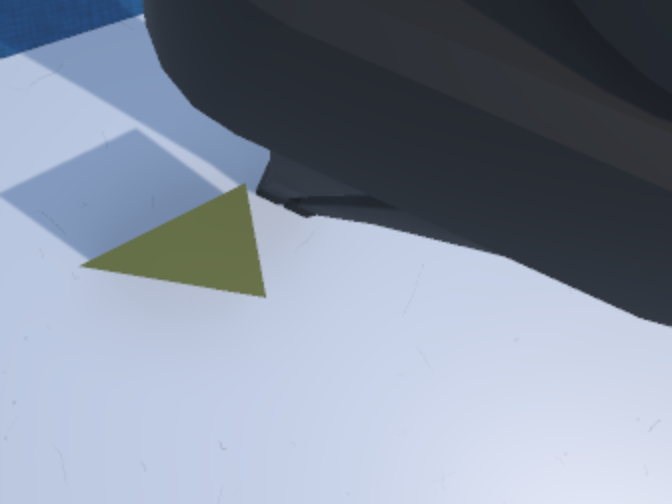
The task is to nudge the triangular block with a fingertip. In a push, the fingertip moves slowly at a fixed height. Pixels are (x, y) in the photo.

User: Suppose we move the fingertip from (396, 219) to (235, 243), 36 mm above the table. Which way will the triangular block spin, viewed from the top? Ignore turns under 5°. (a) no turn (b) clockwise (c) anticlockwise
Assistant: a
